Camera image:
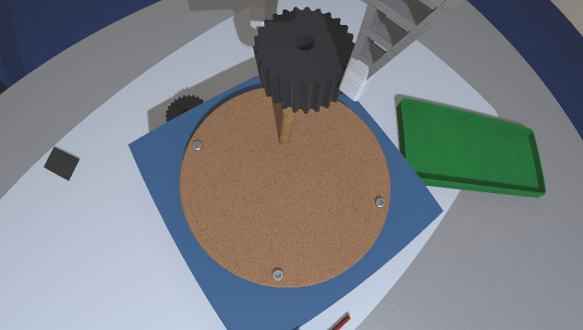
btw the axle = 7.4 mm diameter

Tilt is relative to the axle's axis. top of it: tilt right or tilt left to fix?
right
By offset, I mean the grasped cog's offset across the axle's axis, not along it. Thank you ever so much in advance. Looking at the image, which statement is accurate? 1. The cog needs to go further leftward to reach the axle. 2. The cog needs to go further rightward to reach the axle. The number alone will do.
1
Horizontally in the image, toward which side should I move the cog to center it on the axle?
The left.
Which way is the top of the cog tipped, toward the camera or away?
toward
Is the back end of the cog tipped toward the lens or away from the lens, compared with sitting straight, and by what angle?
Toward the lens, 7°
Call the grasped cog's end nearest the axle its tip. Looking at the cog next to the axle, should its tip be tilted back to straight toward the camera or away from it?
Its tip should be tilted back toward the camera.
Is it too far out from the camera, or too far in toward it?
Too far in toward the camera, 3.5 mm.
